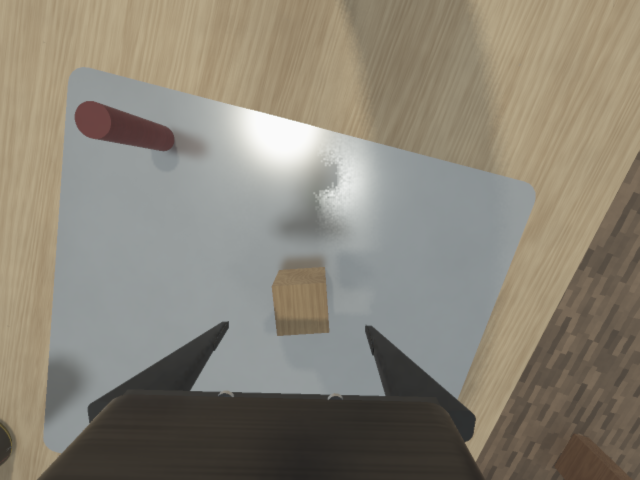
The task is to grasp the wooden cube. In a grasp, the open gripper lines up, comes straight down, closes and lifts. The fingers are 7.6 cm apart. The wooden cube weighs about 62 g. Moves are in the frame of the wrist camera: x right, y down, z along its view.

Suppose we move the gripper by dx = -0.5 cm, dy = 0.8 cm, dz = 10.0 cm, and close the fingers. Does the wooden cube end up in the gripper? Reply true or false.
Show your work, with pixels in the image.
Open fingertips: [257, 301] and [342, 303]
Their height above the table: 3.9 cm
Way in: clear.
The fingers overlap it by 0.8 cm from their tips.
Width at the pads: 4.6 cm
Once gripped, the pads press on it about 5° from head-on.
Weight: about 62 g
Center of mass: [302, 299], 0.3 cm horizontally from the middle of where it's gripped
The pads can hold that.
Answer: true
